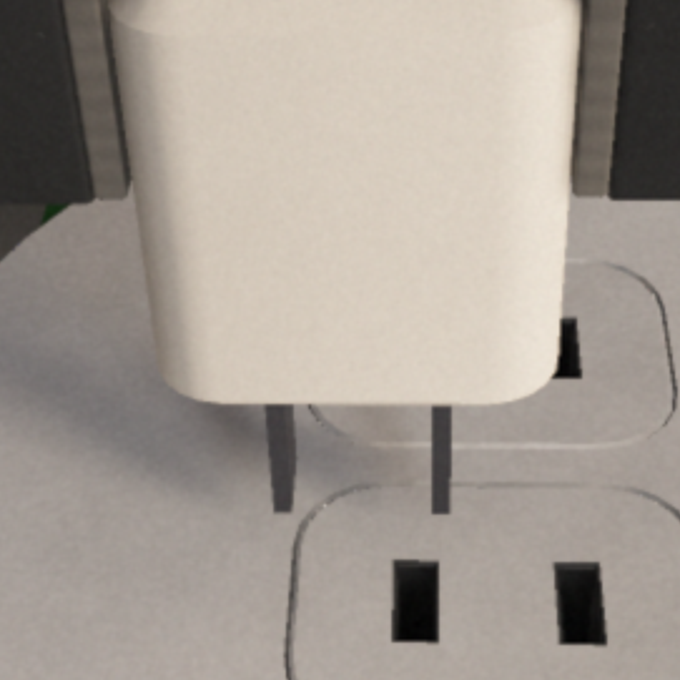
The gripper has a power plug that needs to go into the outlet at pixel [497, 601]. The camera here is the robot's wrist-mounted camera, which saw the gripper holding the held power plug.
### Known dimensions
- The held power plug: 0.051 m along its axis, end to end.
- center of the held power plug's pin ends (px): [363, 489]
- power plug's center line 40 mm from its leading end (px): [349, 68]
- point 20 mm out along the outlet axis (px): [505, 414]
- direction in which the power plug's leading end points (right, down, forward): [0.05, 0.74, 0.67]
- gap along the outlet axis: 2.1 mm
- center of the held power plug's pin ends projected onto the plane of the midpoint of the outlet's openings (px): [363, 506]
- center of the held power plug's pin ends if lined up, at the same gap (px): [498, 583]
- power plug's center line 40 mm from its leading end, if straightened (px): [349, 67]
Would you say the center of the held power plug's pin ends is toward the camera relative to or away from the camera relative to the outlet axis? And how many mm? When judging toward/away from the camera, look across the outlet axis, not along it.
away, 10.1 mm
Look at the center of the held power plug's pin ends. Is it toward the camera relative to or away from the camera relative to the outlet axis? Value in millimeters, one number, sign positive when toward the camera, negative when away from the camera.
-10.1
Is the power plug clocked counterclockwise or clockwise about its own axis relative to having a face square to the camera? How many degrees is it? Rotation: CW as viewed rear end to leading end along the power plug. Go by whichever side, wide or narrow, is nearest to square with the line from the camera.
clockwise, 3°
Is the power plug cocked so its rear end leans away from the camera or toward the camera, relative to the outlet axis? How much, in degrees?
0°
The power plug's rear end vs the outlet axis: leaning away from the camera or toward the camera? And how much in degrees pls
0°
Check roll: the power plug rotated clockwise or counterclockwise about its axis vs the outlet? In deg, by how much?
0°
